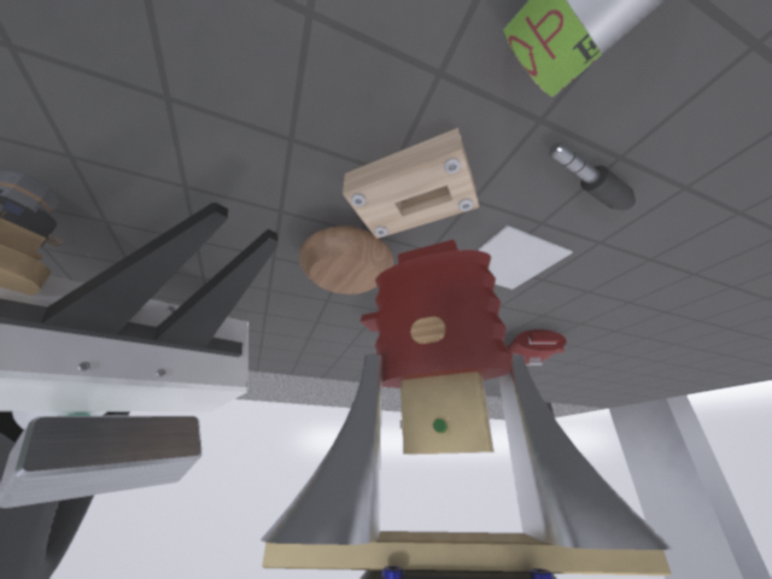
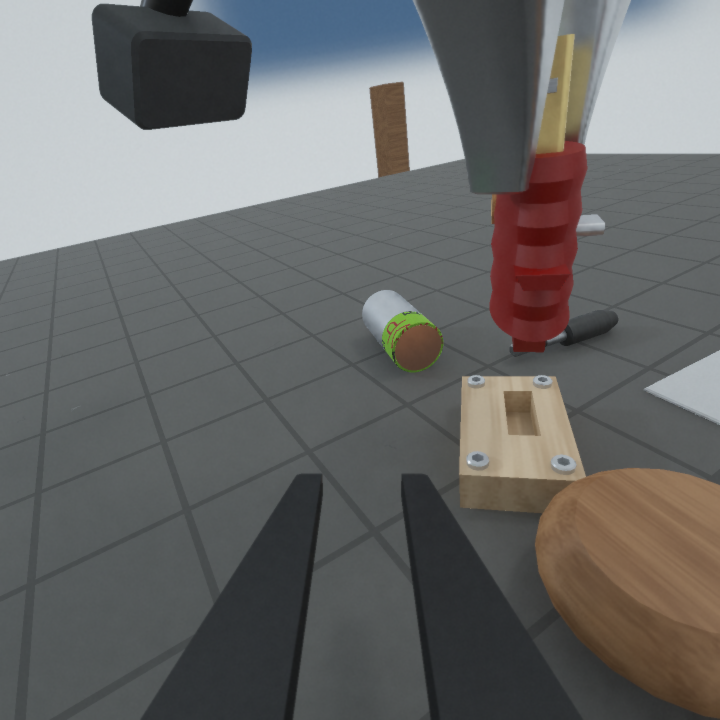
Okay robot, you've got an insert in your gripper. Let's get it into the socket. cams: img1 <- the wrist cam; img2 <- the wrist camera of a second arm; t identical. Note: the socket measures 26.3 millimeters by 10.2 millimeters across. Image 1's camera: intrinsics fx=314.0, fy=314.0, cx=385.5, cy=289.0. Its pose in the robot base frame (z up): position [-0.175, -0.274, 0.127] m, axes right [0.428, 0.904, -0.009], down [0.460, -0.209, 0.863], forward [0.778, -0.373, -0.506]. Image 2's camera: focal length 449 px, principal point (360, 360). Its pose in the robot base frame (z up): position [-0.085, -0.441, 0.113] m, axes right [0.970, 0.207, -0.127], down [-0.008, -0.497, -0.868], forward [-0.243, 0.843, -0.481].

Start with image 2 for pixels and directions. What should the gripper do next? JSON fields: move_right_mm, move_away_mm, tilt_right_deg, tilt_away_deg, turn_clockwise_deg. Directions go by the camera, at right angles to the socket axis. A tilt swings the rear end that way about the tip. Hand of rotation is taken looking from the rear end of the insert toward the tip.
{"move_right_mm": -0.2, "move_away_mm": -0.5, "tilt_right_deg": -1, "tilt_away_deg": -1, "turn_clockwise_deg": -2}
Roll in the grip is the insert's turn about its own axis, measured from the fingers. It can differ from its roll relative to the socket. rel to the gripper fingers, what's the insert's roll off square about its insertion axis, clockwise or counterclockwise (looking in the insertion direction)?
counterclockwise
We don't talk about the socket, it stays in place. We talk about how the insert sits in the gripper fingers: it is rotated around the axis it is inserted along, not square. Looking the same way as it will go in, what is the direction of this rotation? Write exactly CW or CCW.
CCW
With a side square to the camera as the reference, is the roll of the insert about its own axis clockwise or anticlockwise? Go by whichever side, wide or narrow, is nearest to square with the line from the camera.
anticlockwise
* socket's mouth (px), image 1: (423, 201)
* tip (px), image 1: (428, 251)
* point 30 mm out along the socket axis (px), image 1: (427, 251)
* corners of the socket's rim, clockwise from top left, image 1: (394, 203), (447, 185), (453, 200), (402, 216)
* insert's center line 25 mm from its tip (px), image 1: (433, 303)
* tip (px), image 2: (525, 334)
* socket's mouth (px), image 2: (520, 411)
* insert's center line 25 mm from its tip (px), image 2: (531, 258)
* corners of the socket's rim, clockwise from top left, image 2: (503, 390), (531, 391), (541, 435), (508, 434)
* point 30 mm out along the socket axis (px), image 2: (525, 335)
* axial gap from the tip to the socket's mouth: 30 mm
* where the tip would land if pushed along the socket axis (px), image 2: (521, 410)
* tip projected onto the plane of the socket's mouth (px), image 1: (424, 201)
